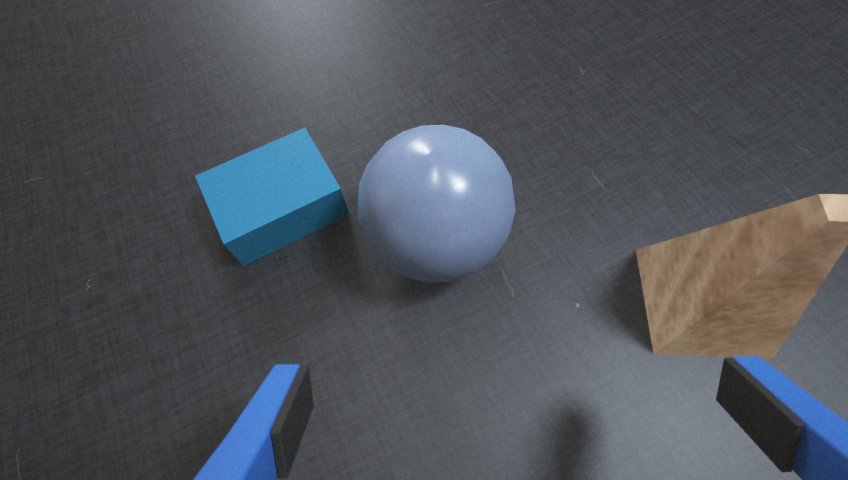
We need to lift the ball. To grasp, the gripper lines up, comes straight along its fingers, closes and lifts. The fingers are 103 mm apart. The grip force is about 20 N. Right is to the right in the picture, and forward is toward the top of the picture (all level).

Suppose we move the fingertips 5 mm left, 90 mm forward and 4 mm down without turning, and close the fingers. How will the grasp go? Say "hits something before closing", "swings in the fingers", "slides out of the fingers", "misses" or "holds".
slides out of the fingers
